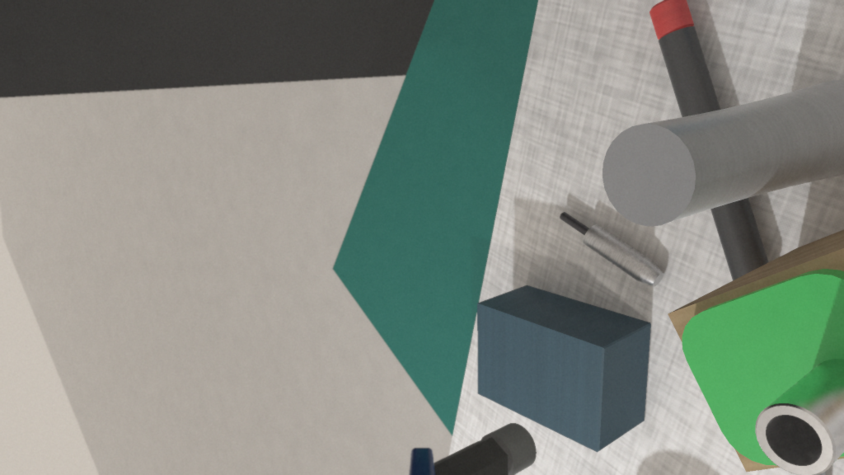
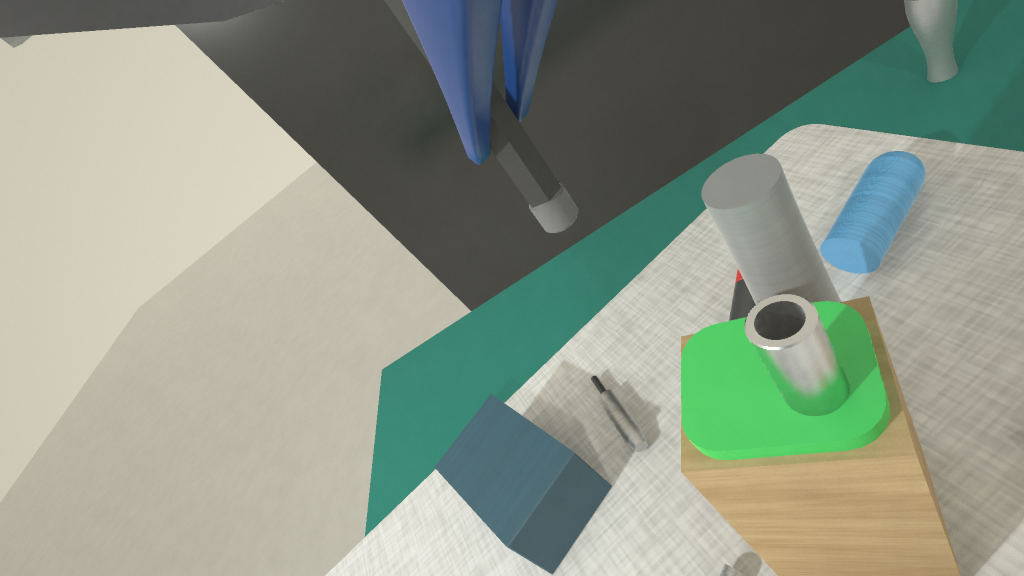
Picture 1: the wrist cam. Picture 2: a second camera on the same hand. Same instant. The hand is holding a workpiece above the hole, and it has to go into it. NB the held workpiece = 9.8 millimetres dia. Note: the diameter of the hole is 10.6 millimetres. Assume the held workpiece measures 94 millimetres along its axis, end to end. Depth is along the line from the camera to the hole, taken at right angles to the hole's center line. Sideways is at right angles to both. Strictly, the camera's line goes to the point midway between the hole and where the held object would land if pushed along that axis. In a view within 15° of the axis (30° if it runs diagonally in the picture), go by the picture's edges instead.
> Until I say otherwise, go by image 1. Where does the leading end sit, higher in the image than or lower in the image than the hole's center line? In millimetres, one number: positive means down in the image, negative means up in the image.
-29.8
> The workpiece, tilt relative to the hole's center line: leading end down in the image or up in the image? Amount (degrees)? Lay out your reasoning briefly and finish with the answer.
Leading end at (521, 443)
10 mm back along its center line: (490, 459)
If it were straight, that would be at (490, 461)
The difference has a component of 1.4 px up in the image
At about 4.99 px/mm, that's 1.4 / 4.99 = 0.3 mm
Its rear end leans asin(0.3 / 10) = 2° that way, so its leading end points down in the image
Final answer: down, 2°
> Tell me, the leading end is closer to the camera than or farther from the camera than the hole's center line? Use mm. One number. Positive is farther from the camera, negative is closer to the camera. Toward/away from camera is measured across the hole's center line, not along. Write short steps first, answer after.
Image 1: leading end at (521, 443), hole at (793, 440)
Image 2: leading end at (563, 221), hole at (779, 320)
Let g be the gap along the axis, d the offset away from image 1's camera, and s the offset downward in image 1
s ≈ -29.8 mm
In image 1 it looks 39.7 mm out along the axis: 0.55 g + 0.82 d + 0.14 s = 39.7
In image 2 it looks 41.7 mm out along the axis: 0.64 g - 0.05 d - 0.77 s = 41.7
Solving: g = 31.8 mm, d = 32.2 mm
Final answer: 32.2
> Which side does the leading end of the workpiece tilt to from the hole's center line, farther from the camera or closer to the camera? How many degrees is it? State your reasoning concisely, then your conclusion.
If it were straight, the workpiece would be seen about 50° from end-on
It's seen about 48° from end-on
Its rear end leans 50 - 48 = 2° closer to the camera, so its leading end points farther from the camera
Final answer: farther, 2°
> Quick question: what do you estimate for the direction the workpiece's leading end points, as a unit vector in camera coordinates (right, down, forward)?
[0.75, -0.15, 0.64]
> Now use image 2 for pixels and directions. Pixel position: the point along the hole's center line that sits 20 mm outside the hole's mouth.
(748, 261)
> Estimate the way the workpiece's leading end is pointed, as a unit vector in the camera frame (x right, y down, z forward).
[0.54, 0.65, 0.53]
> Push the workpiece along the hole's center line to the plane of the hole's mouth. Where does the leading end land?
(622, 299)
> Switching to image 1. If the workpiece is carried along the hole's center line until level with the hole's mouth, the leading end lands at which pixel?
(606, 393)
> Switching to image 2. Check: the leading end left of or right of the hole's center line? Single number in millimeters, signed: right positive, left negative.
-28.7
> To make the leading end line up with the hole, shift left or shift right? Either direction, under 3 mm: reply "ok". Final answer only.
right
